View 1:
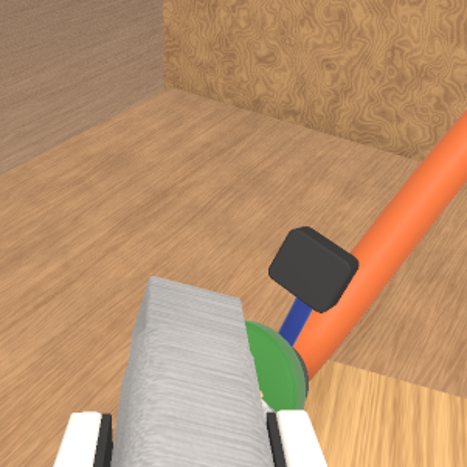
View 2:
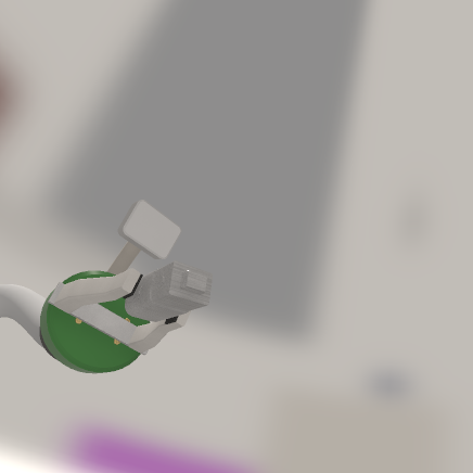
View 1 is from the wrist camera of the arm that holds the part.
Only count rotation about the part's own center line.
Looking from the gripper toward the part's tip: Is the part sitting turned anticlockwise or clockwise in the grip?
clockwise
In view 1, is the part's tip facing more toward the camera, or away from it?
away
